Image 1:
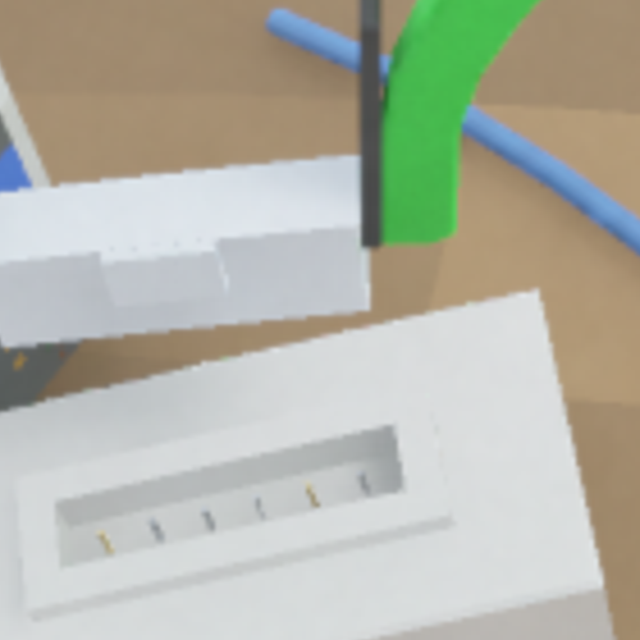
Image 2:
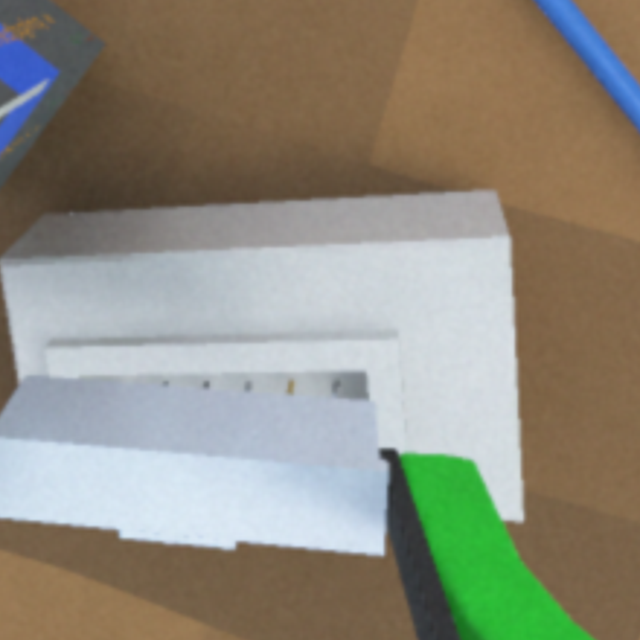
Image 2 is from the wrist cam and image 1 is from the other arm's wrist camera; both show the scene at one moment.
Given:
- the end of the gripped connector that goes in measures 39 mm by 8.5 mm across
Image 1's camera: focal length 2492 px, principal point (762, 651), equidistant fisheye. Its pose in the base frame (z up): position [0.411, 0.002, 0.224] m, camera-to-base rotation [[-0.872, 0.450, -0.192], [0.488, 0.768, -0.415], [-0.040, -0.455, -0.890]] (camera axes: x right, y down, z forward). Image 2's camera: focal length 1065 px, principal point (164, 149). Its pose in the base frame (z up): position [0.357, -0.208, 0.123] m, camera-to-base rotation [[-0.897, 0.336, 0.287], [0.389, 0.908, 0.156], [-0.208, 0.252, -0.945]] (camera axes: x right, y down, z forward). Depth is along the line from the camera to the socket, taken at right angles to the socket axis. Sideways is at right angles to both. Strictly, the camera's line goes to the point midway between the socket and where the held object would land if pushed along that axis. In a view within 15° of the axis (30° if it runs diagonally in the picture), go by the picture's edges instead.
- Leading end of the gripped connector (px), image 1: (185, 297)
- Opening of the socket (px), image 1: (226, 495)
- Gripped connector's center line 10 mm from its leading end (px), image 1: (167, 239)
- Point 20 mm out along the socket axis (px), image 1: (184, 397)
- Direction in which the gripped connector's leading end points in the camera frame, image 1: [-0.01, 0.47, 0.88]
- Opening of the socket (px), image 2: (221, 403)
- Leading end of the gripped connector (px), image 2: (196, 421)
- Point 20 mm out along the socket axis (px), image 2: (194, 484)
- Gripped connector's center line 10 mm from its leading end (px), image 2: (183, 468)
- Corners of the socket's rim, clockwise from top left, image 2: (78, 375), (366, 370), (371, 432), (87, 433)
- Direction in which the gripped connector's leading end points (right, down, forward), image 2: [0.16, -0.24, 0.96]
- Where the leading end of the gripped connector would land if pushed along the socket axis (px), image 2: (228, 334)
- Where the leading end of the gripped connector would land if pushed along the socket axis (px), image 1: (233, 417)

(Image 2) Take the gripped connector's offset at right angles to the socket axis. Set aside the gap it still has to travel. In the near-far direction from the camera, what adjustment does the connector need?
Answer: Move it farther from the camera.

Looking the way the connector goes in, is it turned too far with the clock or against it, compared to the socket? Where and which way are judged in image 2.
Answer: With it

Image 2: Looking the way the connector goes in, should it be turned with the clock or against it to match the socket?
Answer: Against it

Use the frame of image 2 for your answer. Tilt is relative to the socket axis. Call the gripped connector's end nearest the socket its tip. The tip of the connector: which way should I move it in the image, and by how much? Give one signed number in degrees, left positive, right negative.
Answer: -2°

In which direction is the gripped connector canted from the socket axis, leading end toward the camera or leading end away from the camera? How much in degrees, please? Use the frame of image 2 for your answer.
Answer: Away, 2°

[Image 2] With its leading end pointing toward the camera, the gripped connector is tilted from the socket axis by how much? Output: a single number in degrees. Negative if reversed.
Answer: -2
